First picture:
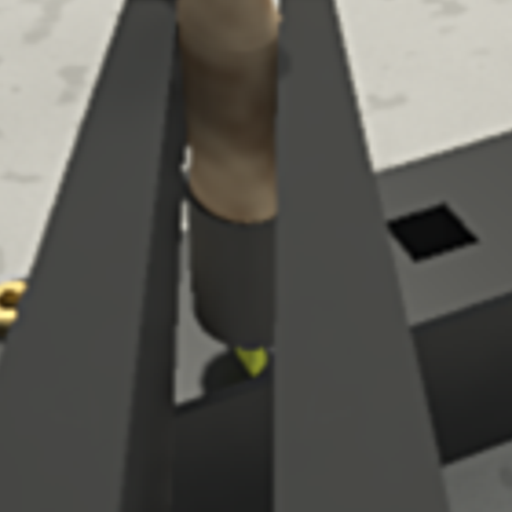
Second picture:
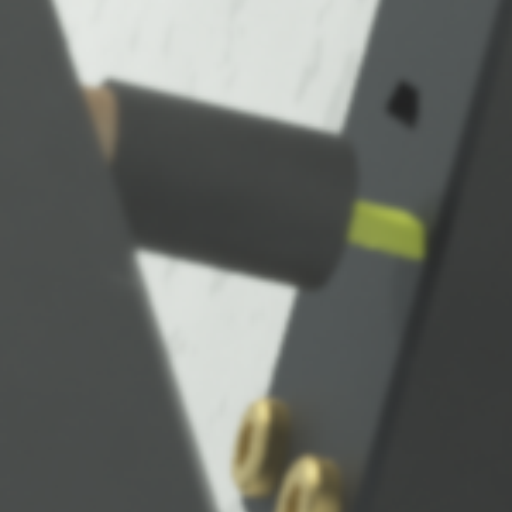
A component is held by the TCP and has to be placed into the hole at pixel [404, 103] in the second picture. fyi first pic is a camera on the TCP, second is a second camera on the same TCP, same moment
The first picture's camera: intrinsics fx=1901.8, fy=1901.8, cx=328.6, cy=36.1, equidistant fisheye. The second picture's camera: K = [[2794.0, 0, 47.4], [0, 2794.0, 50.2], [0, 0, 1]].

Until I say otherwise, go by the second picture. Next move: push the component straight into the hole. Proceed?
Not yet. Shift the component 7.0 mm toward the top of the picture and 7.2 mm to the far side. Then guide it straight in.
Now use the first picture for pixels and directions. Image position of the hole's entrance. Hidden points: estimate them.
[274, 282]
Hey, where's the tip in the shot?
[248, 353]
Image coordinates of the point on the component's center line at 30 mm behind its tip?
[230, 63]
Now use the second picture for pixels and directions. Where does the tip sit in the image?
[410, 233]
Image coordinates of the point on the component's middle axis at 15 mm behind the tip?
[150, 170]
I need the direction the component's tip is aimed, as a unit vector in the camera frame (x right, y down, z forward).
[0.96, 0.24, 0.18]
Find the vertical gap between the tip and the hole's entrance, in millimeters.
0.2 mm
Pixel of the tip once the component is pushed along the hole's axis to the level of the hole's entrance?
[413, 234]
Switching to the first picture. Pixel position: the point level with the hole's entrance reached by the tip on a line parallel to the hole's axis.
[248, 355]
